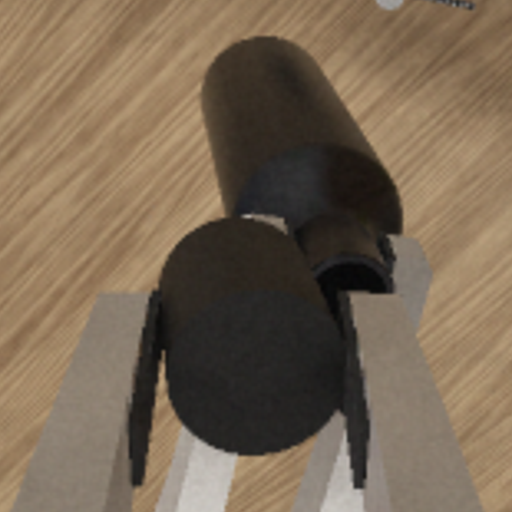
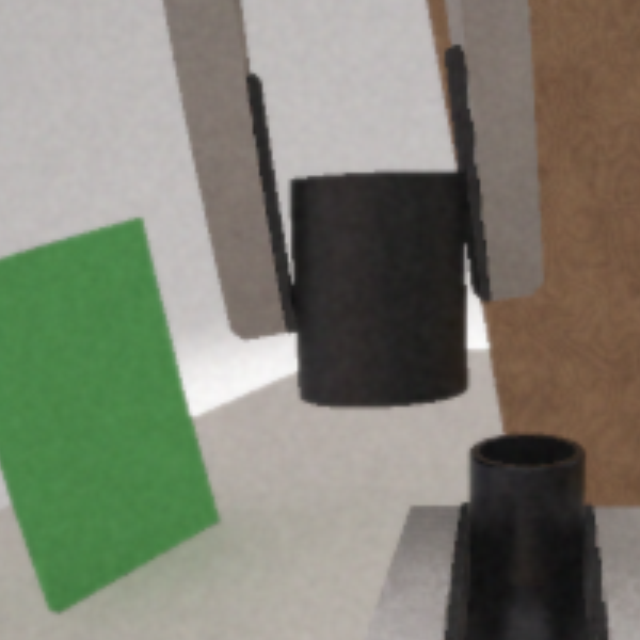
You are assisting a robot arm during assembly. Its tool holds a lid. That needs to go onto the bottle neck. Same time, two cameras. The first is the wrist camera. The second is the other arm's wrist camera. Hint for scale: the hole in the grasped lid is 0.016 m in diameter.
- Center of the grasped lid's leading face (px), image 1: (235, 289)
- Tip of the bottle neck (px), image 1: (347, 298)
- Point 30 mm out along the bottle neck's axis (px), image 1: (392, 413)
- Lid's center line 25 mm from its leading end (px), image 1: (257, 371)
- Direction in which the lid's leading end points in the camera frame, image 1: [-0.06, -0.46, 0.89]
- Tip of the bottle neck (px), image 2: (527, 449)
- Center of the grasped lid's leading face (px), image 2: (383, 393)
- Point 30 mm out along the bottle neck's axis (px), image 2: (528, 198)
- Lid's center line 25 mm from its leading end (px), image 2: (377, 185)
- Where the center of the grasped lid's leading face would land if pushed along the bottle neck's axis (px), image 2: (386, 445)
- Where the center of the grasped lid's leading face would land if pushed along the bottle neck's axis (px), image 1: (231, 268)
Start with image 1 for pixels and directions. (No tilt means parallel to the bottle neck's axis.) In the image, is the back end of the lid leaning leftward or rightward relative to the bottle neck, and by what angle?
Rightward, 2°
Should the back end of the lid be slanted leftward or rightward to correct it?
It should be slanted leftward.
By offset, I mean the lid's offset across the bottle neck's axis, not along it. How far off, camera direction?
10 mm too close to the camera.
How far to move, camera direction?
10 mm away from the camera.
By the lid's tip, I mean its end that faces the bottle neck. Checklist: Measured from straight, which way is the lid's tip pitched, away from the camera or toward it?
The tip is pitched 5° away from the camera.
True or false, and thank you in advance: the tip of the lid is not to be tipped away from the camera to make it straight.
True
